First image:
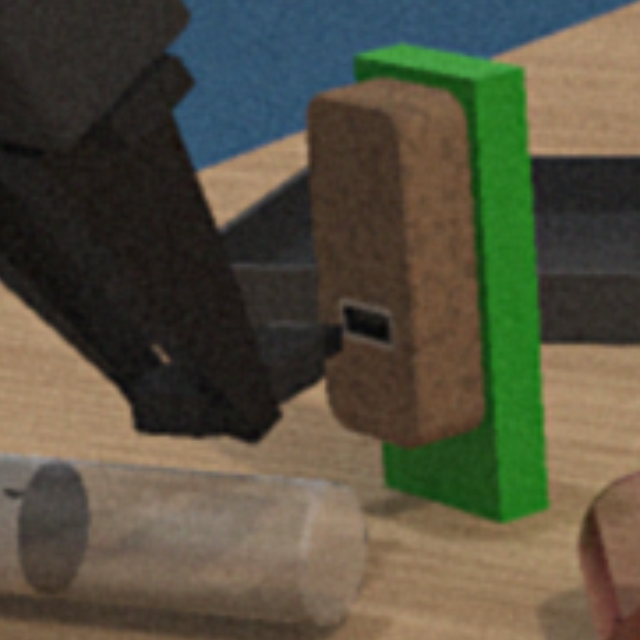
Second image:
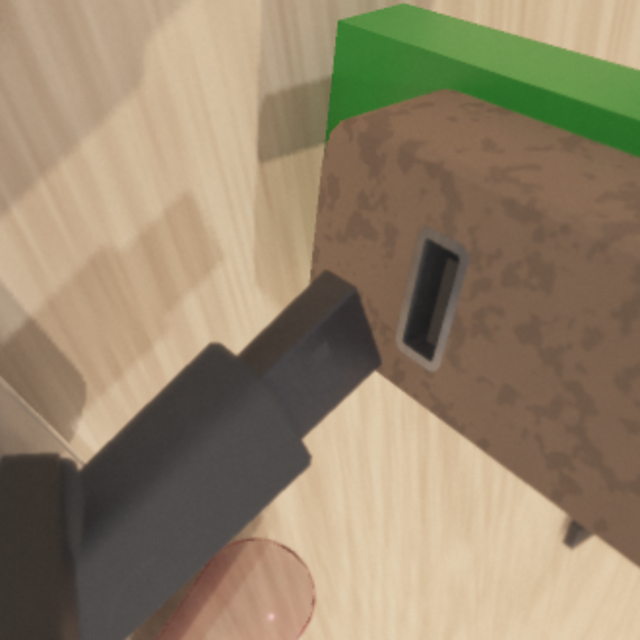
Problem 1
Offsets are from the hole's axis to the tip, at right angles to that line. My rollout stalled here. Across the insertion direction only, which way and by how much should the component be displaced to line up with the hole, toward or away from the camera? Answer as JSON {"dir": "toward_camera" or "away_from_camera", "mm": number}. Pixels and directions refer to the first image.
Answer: {"dir": "toward_camera", "mm": 1.8}
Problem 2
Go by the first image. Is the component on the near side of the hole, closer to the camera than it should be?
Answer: No
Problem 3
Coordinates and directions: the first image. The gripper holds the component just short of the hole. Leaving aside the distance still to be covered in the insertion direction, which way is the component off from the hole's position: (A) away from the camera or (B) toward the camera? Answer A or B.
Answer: A
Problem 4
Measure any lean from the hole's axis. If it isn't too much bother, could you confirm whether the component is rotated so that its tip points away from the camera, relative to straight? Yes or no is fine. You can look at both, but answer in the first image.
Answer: Yes
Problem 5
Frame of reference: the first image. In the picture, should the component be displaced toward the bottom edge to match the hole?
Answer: Yes
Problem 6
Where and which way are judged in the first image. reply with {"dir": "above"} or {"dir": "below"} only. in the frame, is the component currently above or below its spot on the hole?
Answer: {"dir": "above"}
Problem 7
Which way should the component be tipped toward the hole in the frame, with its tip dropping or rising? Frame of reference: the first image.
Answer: dropping
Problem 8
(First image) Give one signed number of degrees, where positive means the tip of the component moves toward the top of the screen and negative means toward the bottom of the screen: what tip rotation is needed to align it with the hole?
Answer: -7
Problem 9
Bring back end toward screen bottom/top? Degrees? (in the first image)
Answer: Toward screen top, 7°
